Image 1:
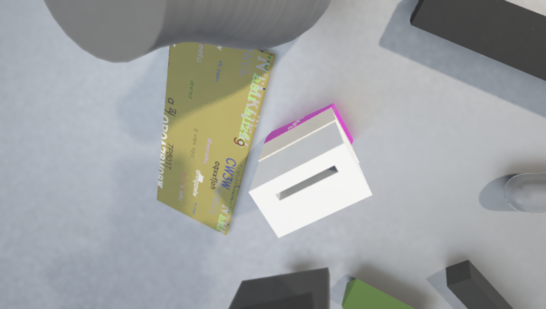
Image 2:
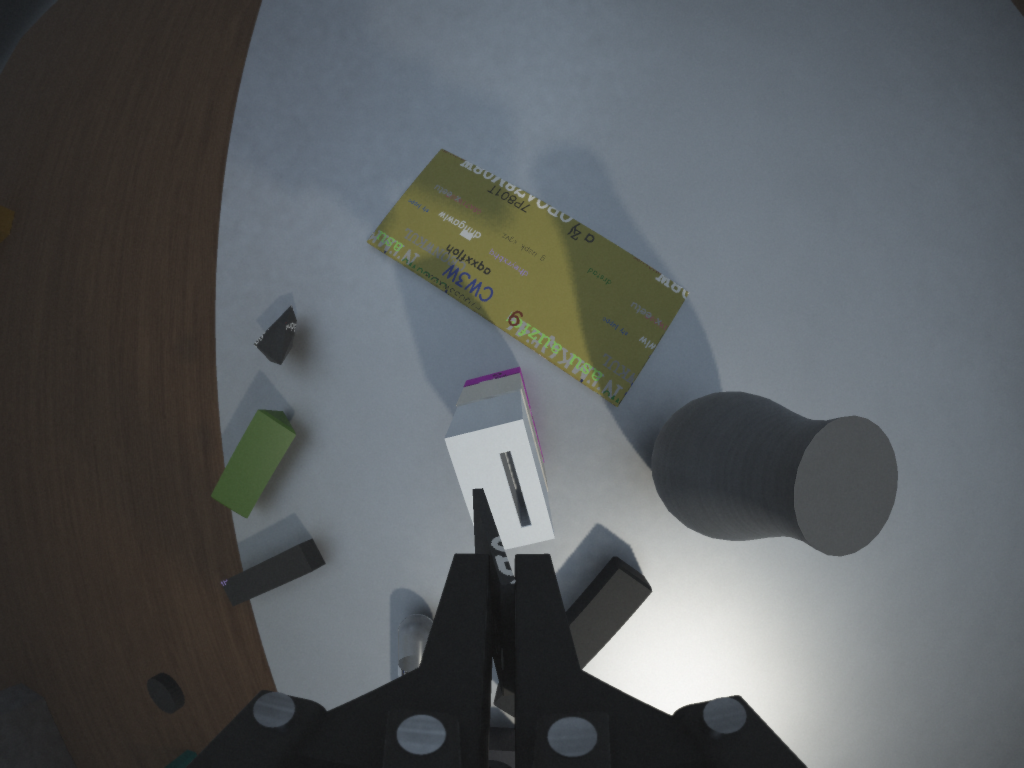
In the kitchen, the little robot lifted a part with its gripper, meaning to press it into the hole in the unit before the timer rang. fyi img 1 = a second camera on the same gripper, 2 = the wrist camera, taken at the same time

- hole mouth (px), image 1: (306, 183)
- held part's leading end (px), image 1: (285, 277)
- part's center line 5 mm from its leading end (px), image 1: (282, 287)
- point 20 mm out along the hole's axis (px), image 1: (306, 210)
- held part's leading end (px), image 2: (479, 540)
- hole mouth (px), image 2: (515, 490)
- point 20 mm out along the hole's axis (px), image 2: (516, 525)
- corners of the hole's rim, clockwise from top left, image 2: (499, 453), (510, 451), (531, 525), (521, 527)
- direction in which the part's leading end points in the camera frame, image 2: [-0.19, -0.18, 0.96]
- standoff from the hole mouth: 40 mm
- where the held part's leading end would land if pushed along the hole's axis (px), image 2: (488, 465)
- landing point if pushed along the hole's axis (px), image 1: (290, 206)

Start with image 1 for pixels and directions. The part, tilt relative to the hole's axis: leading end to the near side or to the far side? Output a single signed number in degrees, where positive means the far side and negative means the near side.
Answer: 10

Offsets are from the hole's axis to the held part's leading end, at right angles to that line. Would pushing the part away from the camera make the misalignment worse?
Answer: Yes

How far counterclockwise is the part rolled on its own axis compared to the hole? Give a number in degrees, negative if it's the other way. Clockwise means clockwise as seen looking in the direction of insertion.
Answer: -15

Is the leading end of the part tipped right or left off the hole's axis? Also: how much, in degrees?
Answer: right, 5 degrees

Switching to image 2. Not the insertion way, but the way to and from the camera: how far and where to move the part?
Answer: 8 mm farther from the camera

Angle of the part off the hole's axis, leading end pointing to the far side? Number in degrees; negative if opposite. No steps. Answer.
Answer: 2

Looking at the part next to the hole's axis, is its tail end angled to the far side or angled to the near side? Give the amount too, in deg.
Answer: near side, 2 degrees
